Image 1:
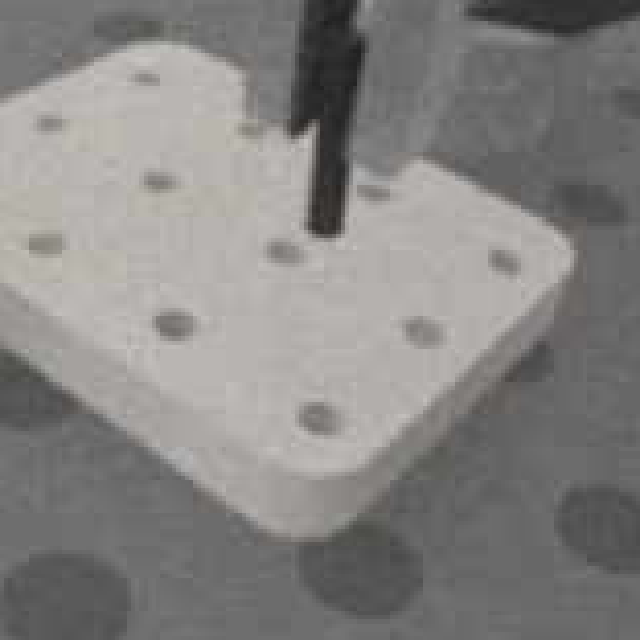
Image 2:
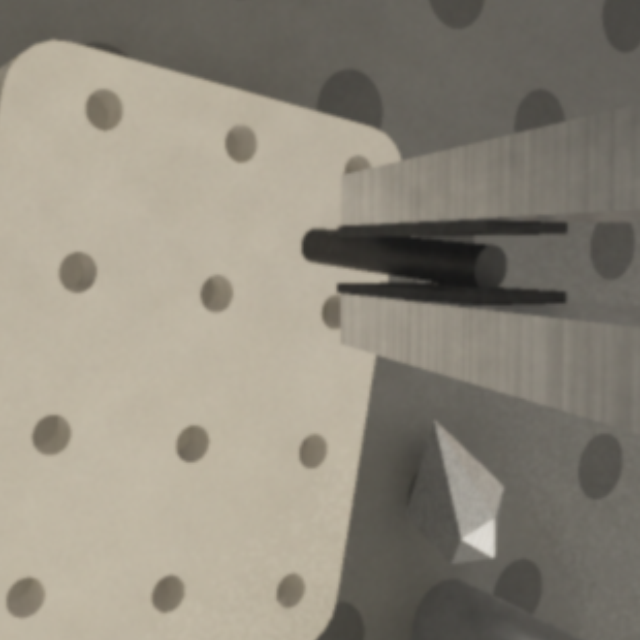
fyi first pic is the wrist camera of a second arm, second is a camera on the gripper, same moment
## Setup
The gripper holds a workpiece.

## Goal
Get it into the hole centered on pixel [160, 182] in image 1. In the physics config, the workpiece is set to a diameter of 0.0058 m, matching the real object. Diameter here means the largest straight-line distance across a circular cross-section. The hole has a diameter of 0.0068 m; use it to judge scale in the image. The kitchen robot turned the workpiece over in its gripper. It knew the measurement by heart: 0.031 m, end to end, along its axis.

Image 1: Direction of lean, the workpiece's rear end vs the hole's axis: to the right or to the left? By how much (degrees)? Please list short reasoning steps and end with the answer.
Tip at [323, 228]
30 mm back along its center line: [344, 43]
If it were straight, that would be at [357, 44]
The difference has a component of 13.0 px to the left
At about 7.49 px/mm, that's 13.0 / 7.49 = 1.7 mm
Its rear end leans asin(1.7 / 30) = 3° that way, so its tip points to the right
Answer: left, 3 degrees
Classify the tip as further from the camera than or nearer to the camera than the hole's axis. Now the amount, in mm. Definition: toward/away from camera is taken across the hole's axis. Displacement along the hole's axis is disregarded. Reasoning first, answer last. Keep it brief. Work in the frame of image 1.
Image 1: tip at [323, 228], hole at [160, 182]
Image 2: tip at [315, 245], hole at [192, 443]
Let g be the gap along the axis, d the offset away from image 1's camera, and s the offset to the right in image 1
s ≈ 26.8 mm
In image 1 it looks -4.2 mm out along the axis: 0.84 g + 0.54 d - 0.04 s = -4.2
In image 2 it looks -38.0 mm across the axis (down is positive): 0.83 d - 0.56 s = -38.0
Solving: g = 14.1 mm, d = -27.7 mm
Answer: nearer, 27.7 mm
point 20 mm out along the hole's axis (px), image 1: [169, 81]
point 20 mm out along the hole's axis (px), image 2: [261, 482]
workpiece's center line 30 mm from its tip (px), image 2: [481, 267]
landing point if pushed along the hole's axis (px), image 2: [262, 242]
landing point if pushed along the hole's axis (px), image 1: [308, 303]
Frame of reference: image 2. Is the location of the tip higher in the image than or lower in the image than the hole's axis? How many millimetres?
higher, 38.5 mm
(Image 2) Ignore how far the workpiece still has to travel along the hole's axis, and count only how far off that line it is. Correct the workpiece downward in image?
Yes
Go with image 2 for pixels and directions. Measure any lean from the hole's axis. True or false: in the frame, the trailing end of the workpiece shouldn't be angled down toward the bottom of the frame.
True
